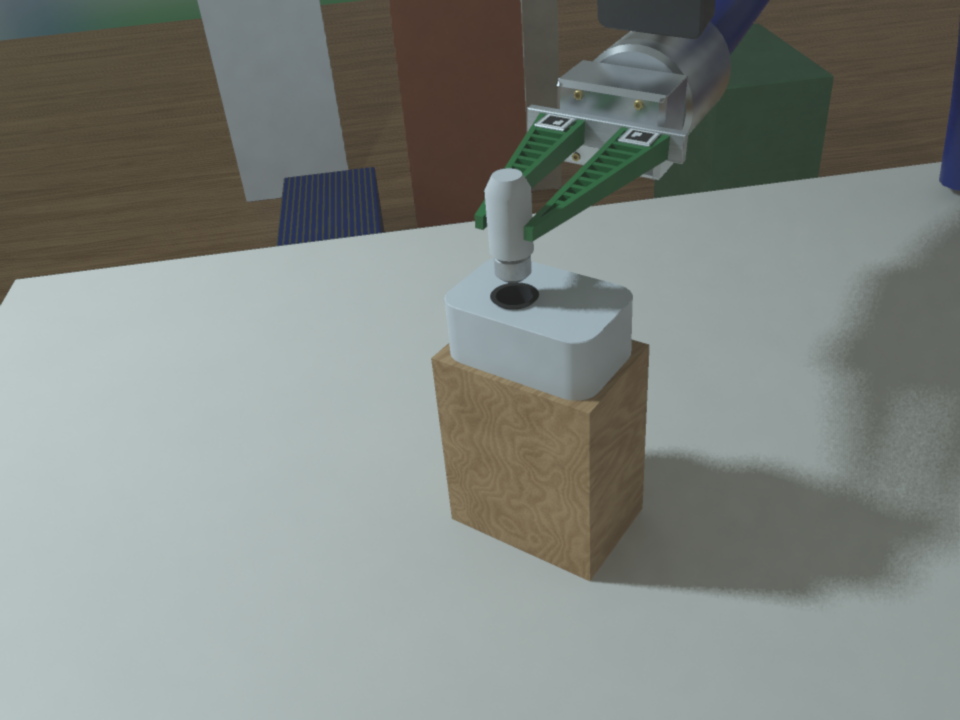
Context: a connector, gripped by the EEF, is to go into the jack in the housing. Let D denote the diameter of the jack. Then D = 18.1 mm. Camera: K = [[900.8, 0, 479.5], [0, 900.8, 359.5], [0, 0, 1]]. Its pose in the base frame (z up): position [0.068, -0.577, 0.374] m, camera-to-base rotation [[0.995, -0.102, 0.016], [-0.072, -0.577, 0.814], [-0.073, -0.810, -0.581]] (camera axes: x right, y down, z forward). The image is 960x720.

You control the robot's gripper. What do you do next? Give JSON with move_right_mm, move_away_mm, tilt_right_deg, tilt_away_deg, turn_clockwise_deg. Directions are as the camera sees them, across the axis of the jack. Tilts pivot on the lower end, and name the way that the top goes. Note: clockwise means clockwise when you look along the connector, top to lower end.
{"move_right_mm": 0.0, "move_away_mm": 0.2, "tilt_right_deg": 0, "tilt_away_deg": 0, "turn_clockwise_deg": 0}
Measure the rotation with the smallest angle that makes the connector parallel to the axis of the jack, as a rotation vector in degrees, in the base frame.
[0, 0, 0]
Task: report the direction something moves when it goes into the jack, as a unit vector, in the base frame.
[0.00, 0.00, -1.00]
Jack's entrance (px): (514, 295)
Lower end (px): (513, 276)
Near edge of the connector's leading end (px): (513, 283)
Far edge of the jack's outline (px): (513, 285)
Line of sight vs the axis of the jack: 58°
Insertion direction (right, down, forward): [0.07, 0.81, 0.58]
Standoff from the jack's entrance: 10.5 mm
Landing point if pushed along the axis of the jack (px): (514, 295)
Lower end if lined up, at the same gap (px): (513, 276)
